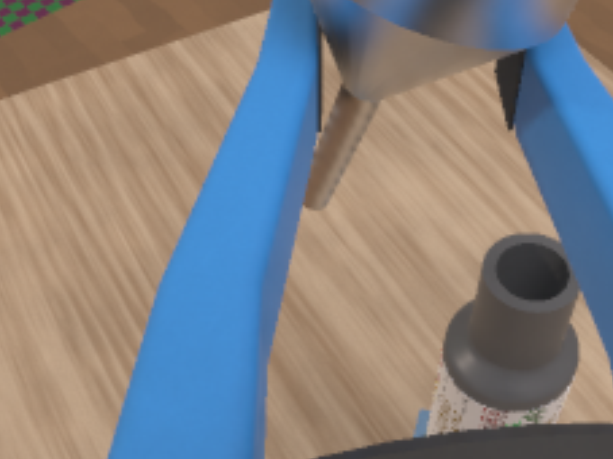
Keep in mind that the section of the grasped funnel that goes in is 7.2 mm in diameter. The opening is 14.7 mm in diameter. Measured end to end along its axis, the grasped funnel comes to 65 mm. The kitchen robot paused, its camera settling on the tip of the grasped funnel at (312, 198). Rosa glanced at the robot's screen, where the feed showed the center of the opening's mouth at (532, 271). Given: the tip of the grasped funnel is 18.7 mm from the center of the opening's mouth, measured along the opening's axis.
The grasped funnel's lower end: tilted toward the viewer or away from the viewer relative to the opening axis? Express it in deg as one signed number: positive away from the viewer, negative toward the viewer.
-4
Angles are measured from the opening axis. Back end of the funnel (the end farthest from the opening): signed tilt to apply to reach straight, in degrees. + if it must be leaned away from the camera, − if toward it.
-4°
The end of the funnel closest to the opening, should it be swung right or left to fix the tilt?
It should be swung right.
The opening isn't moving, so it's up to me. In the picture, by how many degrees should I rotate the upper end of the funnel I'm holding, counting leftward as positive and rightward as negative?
17°
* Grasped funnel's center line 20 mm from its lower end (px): (349, 118)
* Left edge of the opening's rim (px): (495, 267)
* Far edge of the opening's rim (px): (533, 243)
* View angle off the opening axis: 40°
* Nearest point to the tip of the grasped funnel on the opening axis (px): (549, 206)
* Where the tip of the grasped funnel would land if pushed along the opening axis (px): (312, 264)
